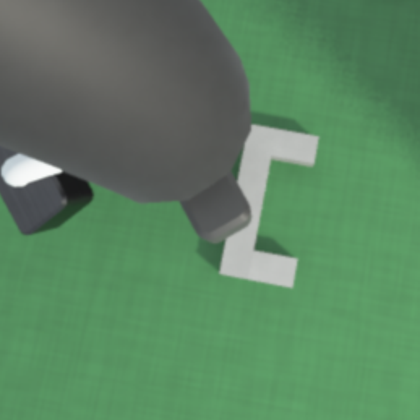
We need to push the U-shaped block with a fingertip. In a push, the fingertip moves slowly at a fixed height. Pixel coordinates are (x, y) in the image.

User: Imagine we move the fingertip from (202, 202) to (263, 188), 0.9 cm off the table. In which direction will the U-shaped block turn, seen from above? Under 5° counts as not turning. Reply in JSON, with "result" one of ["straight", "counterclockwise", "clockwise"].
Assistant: {"result": "clockwise"}
